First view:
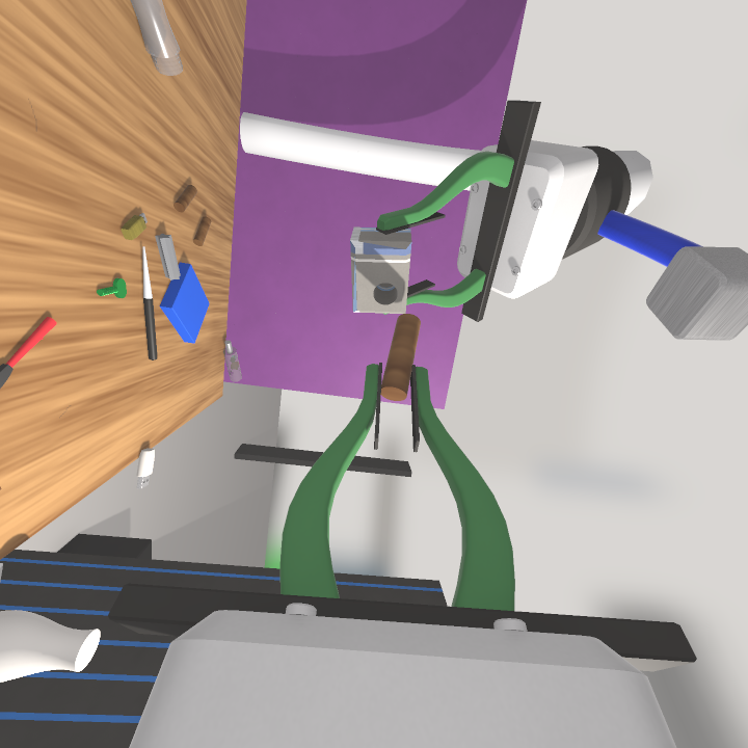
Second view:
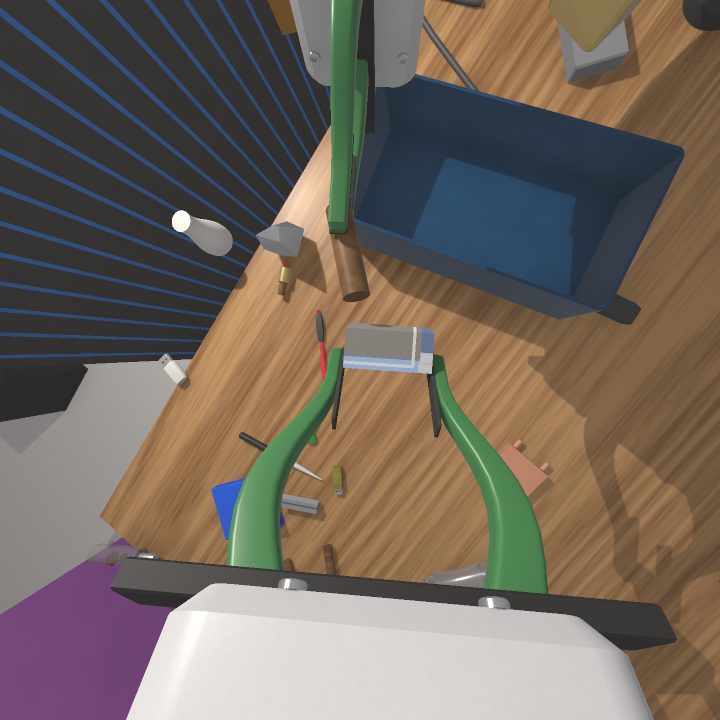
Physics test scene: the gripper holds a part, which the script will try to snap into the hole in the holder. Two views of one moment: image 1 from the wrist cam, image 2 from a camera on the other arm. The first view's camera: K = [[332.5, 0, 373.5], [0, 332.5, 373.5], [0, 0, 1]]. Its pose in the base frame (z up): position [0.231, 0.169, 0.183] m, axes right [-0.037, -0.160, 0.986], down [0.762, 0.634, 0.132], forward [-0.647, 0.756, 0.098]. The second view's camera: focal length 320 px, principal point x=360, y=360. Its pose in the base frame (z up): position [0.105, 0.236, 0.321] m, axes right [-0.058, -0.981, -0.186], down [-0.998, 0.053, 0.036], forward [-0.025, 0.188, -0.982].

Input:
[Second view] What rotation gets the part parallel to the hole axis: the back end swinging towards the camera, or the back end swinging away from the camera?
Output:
Towards

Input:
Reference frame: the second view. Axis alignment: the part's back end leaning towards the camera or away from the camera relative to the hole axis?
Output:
Away

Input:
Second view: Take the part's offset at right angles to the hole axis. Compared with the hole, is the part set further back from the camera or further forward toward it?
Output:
Further forward

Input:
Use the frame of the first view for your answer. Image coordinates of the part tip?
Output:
x=408, y=321

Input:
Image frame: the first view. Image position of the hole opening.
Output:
x=385, y=294

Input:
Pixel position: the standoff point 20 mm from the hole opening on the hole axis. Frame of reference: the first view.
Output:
x=384, y=320

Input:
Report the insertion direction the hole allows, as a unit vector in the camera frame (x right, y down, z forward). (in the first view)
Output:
[0.05, -0.67, 0.74]

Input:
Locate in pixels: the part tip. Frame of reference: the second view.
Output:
x=356, y=296

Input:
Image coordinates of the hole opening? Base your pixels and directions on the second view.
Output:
x=375, y=326

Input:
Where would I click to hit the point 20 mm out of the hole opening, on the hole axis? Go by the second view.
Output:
x=378, y=274

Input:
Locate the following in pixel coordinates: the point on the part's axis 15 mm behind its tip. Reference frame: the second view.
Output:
x=348, y=258

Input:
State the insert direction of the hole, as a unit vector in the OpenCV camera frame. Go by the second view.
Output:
[-0.07, 1.00, 0.01]

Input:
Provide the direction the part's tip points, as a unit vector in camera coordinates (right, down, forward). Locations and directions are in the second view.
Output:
[0.19, 0.97, -0.16]

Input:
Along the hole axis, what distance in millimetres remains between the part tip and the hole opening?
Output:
9.0 mm

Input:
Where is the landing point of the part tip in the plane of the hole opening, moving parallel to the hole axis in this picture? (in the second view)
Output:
x=354, y=322

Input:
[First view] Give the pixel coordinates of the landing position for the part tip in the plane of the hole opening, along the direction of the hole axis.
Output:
x=408, y=310

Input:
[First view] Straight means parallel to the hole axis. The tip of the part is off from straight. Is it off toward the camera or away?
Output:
toward

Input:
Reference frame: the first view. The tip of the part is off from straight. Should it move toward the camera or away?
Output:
away
